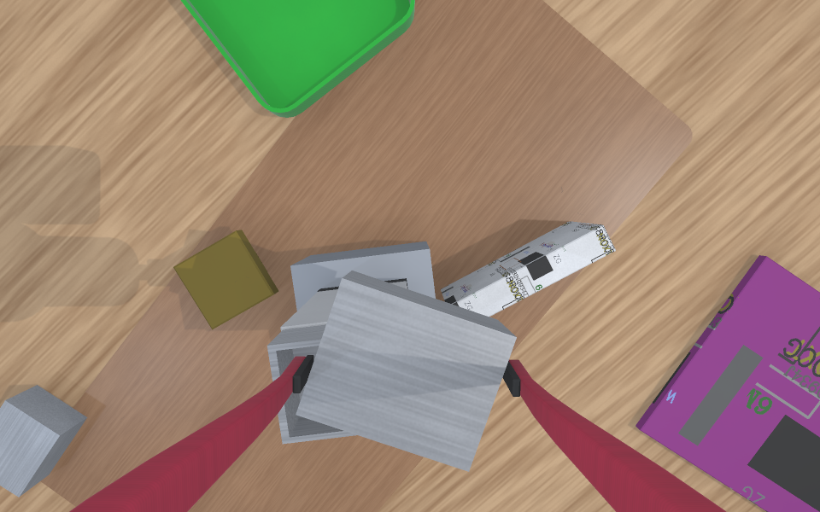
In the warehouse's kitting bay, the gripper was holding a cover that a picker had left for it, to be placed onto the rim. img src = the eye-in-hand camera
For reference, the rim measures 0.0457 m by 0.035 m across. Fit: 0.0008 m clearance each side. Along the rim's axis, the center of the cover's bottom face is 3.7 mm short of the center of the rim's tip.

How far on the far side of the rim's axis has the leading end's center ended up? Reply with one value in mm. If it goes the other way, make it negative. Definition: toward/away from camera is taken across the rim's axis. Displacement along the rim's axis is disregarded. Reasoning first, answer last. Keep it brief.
Leading end at (405, 352), rim at (341, 387)
Gap along the axis ≈ 3.7 mm
Pushed straight on, it lands at (405, 348)
Its miss has a component of 51.3 px towards the camera
Scale that way ≈ 2.86 px/mm
Offset = 51.3 / 2.86 = 17.9 mm
Final answer: -17.9
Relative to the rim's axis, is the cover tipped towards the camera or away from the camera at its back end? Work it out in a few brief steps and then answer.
If it were straight, the cover would be seen about 17° from end-on
It's seen about 14° from end-on
Its back end leans 17 - 14 = 3° towards the camera, so its leading end points away from the camera
Final answer: Towards
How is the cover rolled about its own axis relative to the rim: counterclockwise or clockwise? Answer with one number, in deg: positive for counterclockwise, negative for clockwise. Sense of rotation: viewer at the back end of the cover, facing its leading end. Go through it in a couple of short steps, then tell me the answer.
Across its leading end, its midline runs from (332, 327) to (477, 376)
Matched to the rim, that would run from (329, 361) to (481, 342)
So it's rolled about 26° clockwise
Final answer: -26
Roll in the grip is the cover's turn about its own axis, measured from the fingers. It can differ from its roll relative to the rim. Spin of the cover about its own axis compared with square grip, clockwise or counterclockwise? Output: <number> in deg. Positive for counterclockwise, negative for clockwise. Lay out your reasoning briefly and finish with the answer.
Across its leading end, its midline runs from (332, 327) to (477, 376)
Square in the fingers, that would run from (328, 351) to (482, 353)
So it's rolled about 18° clockwise
Final answer: -18
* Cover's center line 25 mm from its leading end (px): (406, 373)
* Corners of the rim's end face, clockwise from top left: (267, 345), (401, 329), (414, 428), (282, 444)
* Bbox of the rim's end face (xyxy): [267, 329, 414, 444]
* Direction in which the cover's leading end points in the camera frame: [-0.01, -0.05, 1.00]
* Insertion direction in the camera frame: [0.00, -0.10, 0.99]
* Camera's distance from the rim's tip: 17.6 cm
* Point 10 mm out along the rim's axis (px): (337, 399)
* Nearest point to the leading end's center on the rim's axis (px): (339, 391)
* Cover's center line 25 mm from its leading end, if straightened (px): (404, 378)
